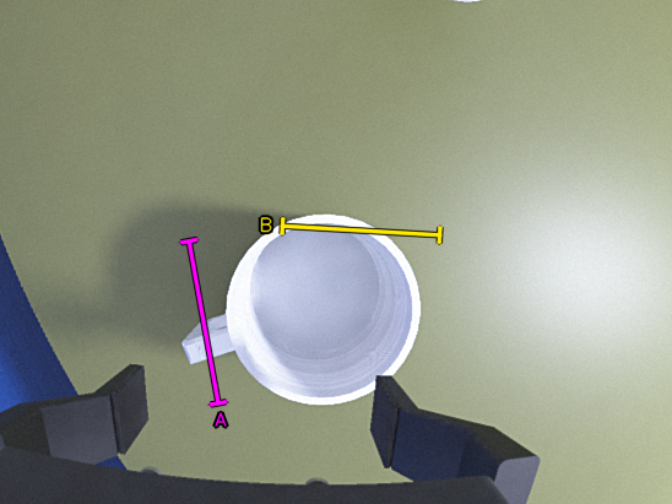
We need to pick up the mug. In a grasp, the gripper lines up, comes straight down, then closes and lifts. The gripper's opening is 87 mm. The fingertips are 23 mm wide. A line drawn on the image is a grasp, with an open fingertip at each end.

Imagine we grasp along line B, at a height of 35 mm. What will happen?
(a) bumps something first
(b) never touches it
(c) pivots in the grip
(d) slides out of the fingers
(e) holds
a
